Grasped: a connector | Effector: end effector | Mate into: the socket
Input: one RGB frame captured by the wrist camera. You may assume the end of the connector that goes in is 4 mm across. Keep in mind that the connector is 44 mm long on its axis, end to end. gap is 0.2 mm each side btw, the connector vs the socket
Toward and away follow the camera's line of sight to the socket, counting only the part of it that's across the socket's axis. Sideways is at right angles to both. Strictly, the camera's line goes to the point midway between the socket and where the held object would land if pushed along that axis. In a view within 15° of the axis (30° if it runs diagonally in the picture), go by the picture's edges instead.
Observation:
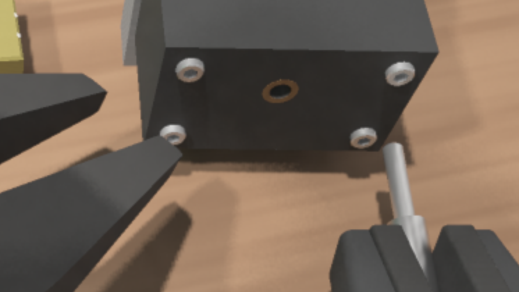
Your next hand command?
Tilt the connector's tail end 3° to the right and 4° nearer to the camera, pivoting on its tip. Move the connector 19 mm to the left and 20 mm nearer to the camera. Then push it straight in.
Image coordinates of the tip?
(391, 146)
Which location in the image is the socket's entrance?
(280, 91)
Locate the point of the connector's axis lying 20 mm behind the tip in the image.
(407, 233)
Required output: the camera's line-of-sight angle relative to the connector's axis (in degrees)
60°
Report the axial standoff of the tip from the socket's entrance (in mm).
5 mm
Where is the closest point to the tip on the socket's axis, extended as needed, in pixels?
(283, 112)
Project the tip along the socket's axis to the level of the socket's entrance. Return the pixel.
(386, 125)
